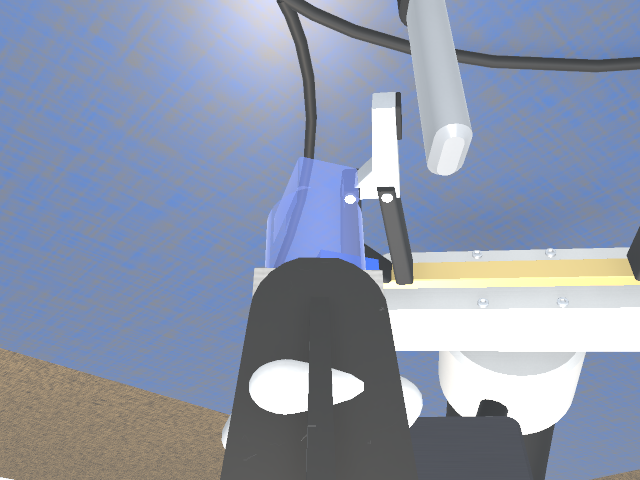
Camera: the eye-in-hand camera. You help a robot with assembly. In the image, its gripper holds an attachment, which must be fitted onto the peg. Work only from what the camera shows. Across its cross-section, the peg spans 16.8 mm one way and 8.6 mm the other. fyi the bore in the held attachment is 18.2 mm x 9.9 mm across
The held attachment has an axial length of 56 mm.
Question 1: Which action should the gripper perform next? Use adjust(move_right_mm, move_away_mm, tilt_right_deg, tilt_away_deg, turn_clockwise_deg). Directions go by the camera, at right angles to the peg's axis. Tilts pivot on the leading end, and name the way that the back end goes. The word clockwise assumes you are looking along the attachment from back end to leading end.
adjust(30.6, 5.4, -1, 1, -15)

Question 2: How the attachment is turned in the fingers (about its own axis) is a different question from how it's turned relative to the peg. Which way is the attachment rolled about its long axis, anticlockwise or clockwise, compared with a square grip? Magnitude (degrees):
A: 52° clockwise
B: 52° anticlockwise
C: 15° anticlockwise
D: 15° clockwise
D

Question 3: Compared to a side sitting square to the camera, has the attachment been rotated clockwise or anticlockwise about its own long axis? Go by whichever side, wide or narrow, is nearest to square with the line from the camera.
Clockwise
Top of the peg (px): [450, 156]
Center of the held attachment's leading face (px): [313, 193]
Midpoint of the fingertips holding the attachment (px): [316, 299]
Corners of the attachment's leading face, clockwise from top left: [299, 155], [358, 167], [326, 227], [273, 217]
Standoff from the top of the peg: 12 mm
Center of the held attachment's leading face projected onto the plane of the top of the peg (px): [314, 153]
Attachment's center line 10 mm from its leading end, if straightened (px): [313, 231]
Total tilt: 1°
